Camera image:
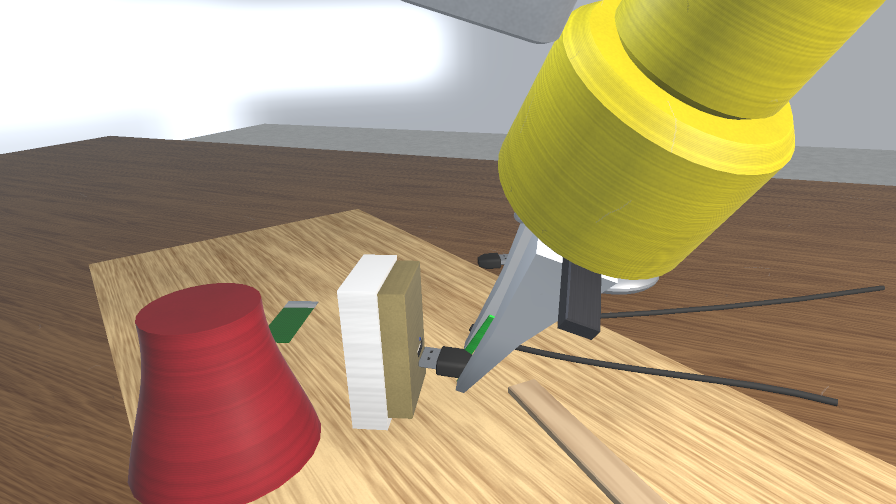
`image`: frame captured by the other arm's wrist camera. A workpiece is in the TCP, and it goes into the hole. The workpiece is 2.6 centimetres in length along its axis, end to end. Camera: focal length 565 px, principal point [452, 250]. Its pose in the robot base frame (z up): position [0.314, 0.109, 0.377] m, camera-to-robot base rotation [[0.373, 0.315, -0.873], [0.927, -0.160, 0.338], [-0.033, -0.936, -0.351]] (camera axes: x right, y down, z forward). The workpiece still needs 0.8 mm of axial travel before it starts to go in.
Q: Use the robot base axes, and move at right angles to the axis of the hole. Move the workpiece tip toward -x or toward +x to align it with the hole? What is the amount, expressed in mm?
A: 2 mm -x

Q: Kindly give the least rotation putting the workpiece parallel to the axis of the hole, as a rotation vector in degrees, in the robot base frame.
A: [4, -2, 4]

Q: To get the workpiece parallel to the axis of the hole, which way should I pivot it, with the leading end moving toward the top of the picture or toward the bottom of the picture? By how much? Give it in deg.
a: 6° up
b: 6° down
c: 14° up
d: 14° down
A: b

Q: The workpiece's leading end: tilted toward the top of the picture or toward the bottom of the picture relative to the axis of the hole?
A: up

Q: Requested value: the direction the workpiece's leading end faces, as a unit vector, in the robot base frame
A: [-0.53, -0.84, 0.08]

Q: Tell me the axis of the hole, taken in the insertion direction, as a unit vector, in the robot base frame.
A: [-0.48, -0.88, 0.00]

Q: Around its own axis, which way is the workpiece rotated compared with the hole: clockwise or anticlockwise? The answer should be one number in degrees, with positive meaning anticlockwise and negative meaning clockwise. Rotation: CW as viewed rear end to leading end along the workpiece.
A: 2

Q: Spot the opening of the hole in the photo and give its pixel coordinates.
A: [420, 348]

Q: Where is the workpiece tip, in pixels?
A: [421, 357]

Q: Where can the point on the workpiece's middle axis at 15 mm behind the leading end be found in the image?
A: [450, 361]

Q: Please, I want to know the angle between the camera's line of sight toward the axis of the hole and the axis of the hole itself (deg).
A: 80

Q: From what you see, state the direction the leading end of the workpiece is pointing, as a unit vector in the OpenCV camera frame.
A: [-0.98, -0.11, 0.15]

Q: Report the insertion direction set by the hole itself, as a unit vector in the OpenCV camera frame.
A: [-0.99, -0.01, 0.12]

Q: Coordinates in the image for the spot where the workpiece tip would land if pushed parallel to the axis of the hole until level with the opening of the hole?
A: [420, 357]

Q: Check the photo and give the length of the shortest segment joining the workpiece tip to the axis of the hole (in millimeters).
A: 5
